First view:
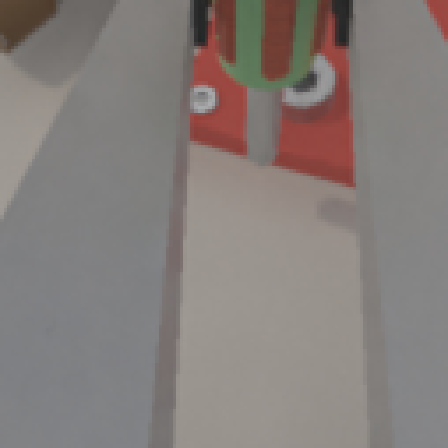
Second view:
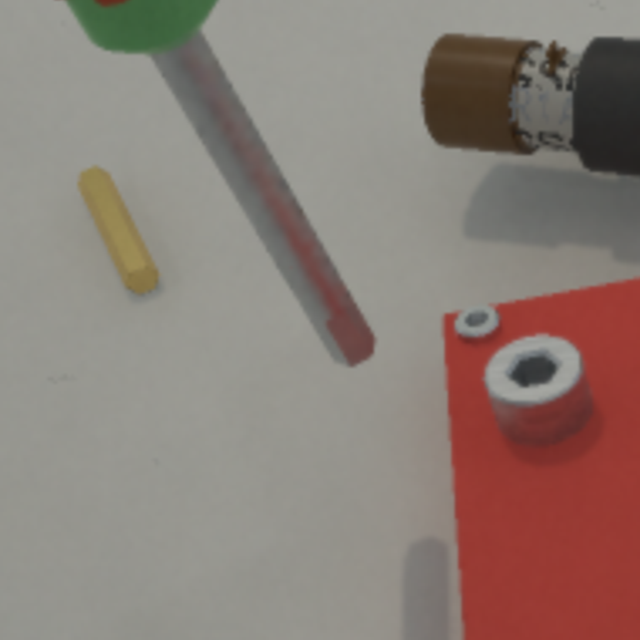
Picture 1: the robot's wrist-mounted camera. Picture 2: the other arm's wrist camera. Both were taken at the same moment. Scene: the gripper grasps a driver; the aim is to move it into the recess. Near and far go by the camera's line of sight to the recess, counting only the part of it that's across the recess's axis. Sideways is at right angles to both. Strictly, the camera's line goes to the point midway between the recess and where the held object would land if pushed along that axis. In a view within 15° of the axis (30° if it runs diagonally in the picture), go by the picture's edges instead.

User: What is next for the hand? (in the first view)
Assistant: Tilt the driver's top 2.1° left and 7.7° away from the camera, pivoting on its lower end. Turn it 18.1° clockwise, as seen from its top. Shift the driver 8.6 mm right and 20.9 mm away from the camera. Then slide it straight in.
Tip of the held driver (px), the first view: (261, 152)
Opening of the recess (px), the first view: (302, 77)
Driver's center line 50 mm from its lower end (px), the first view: (266, 66)
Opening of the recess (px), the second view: (533, 368)
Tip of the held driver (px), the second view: (356, 351)
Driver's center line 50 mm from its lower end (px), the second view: (194, 76)
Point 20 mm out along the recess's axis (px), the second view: (503, 259)
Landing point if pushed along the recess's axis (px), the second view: (370, 391)
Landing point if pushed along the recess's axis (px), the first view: (262, 168)
